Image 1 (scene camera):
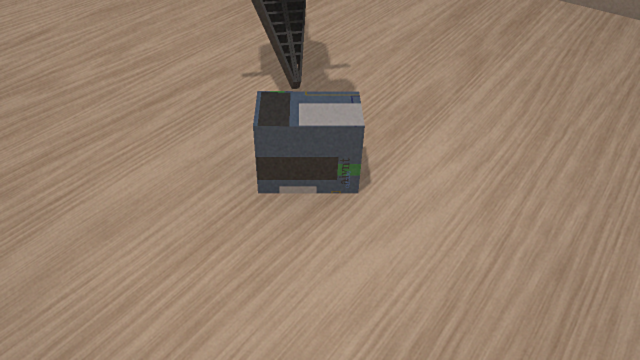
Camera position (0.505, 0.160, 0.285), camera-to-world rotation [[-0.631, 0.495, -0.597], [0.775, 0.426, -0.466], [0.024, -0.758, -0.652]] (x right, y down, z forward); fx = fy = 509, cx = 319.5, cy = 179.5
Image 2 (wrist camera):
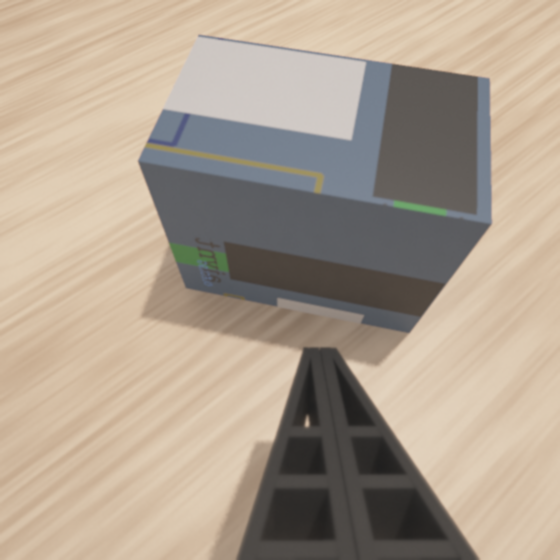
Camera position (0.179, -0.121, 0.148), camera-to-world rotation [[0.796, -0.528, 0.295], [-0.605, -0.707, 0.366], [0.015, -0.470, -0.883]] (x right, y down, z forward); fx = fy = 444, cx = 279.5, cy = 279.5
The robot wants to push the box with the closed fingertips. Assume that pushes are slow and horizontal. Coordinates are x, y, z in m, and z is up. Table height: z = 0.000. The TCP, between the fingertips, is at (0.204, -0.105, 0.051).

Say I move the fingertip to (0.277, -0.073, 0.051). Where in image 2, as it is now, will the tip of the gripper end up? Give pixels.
(438, 146)

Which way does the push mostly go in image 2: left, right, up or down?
up

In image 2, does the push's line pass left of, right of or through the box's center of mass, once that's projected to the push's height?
Right of it

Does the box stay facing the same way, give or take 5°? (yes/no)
no
